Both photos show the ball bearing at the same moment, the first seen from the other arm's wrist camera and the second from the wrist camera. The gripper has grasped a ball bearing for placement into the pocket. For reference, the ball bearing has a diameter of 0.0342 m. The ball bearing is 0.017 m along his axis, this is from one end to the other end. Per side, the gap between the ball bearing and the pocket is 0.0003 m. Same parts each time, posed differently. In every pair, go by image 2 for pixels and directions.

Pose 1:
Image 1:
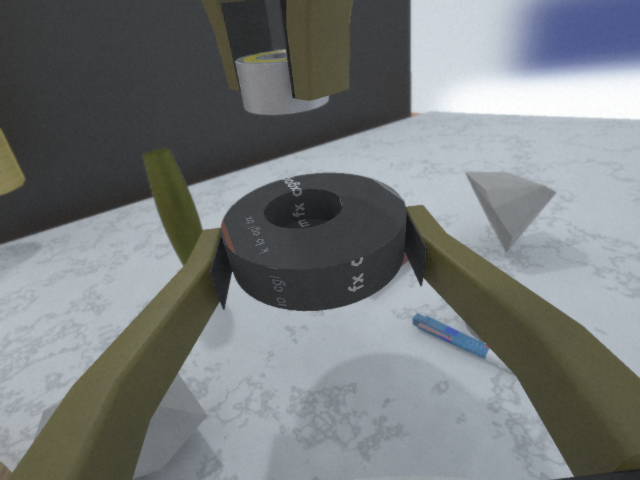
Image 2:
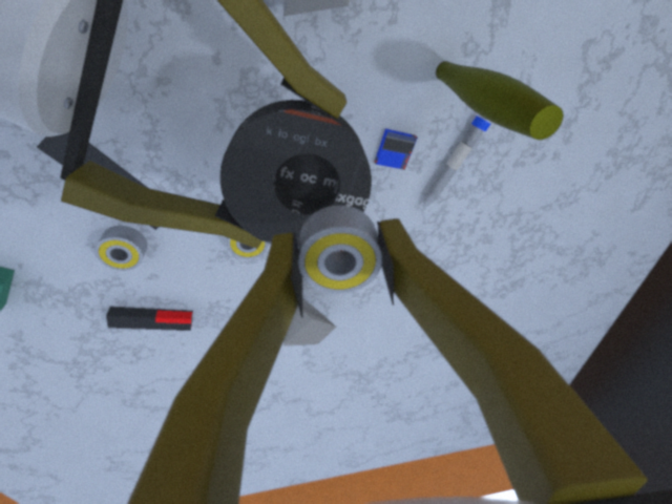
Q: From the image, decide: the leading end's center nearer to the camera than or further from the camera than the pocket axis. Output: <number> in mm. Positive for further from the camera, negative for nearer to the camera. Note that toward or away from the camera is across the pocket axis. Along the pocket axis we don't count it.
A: +7.6
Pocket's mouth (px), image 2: (307, 186)

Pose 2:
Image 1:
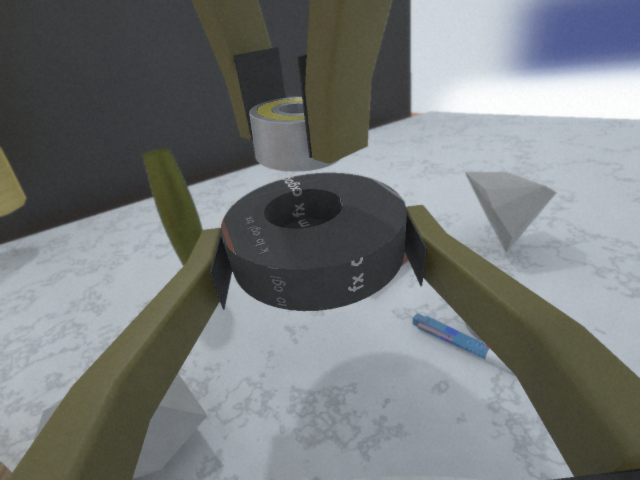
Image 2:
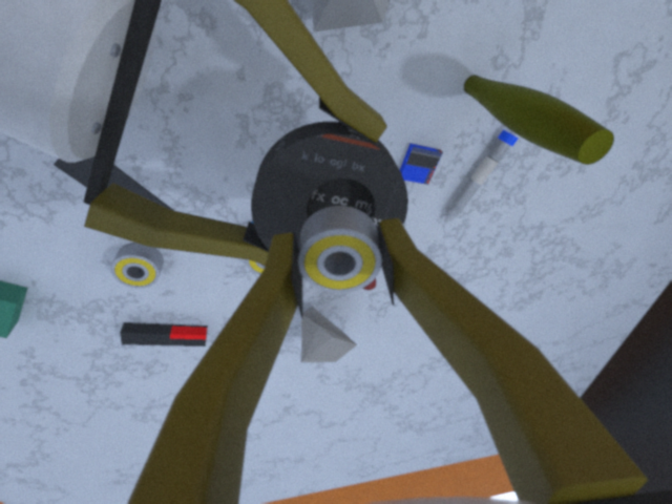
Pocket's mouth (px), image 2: (341, 210)

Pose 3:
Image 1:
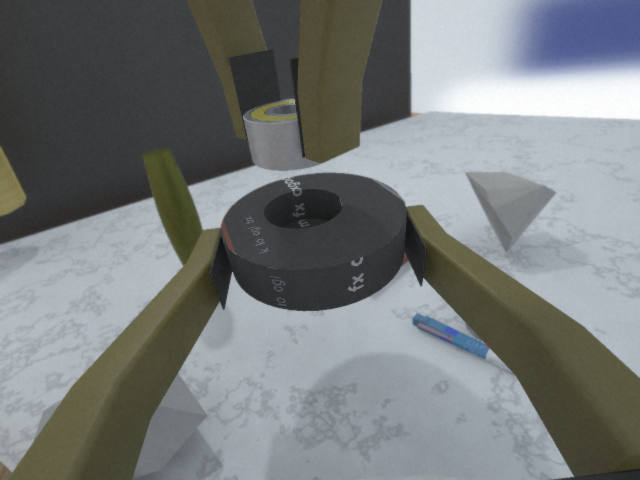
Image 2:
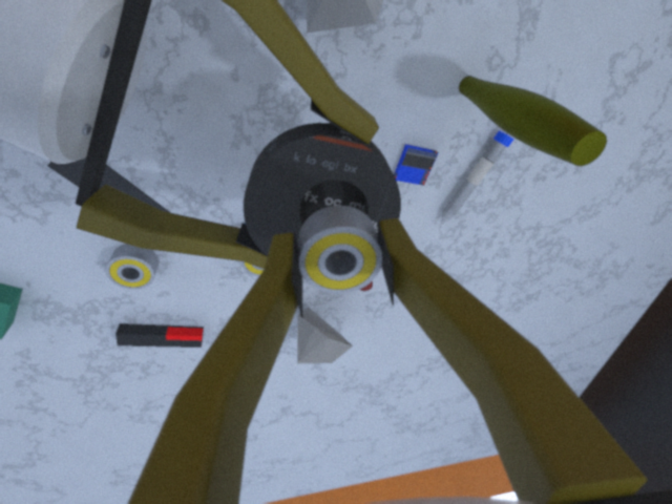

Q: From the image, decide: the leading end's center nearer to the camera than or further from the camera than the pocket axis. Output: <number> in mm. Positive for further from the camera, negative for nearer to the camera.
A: 0.0
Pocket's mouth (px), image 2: (334, 212)

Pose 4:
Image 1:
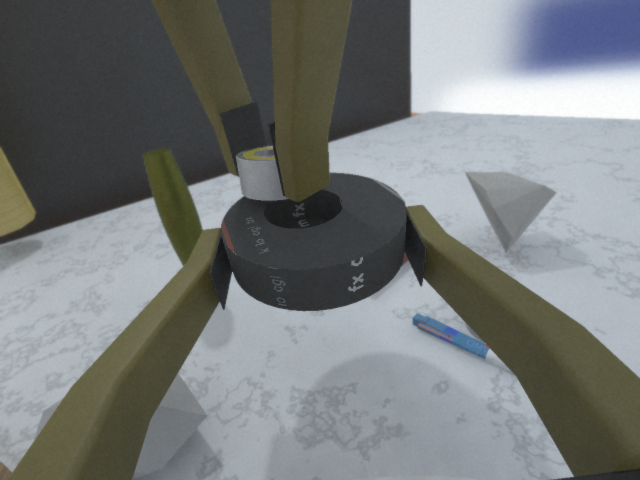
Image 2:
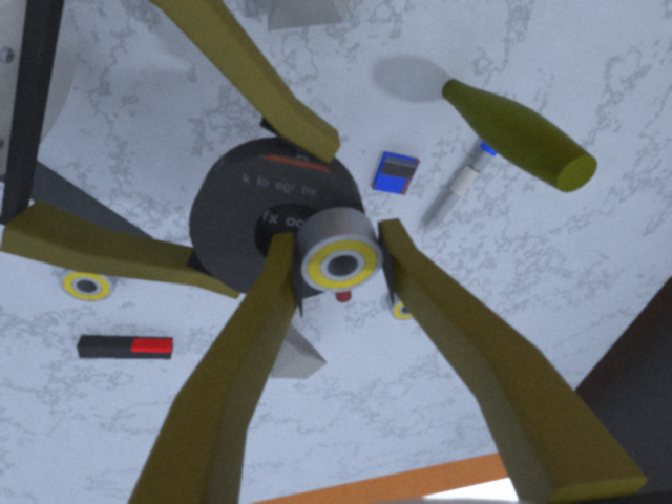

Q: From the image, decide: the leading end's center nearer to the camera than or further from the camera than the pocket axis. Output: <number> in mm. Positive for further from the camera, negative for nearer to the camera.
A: -0.5
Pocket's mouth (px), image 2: (292, 237)

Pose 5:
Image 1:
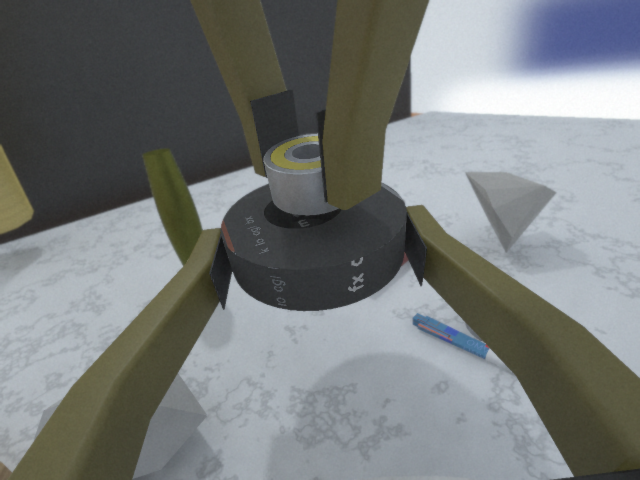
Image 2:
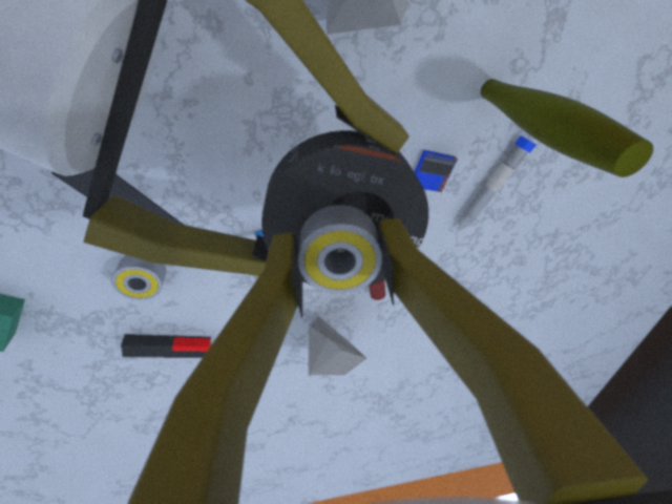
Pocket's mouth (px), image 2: (357, 225)

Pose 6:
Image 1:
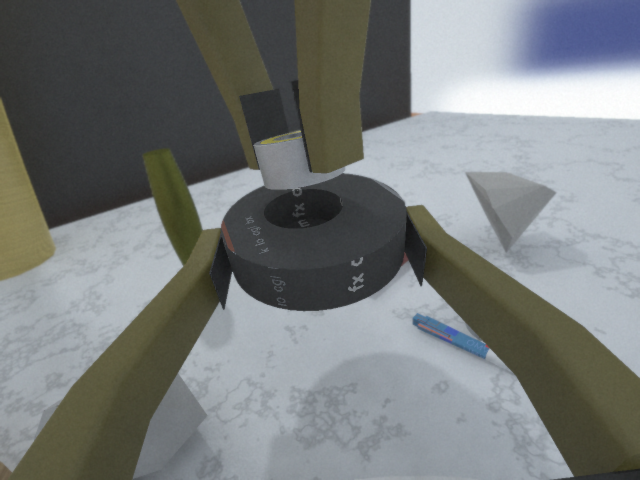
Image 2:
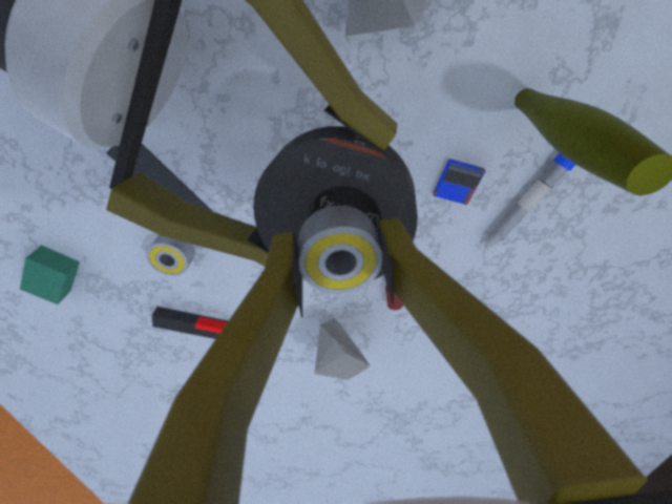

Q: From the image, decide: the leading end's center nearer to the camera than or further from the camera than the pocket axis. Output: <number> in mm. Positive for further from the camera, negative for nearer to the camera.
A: +2.3
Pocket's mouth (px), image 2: (344, 220)
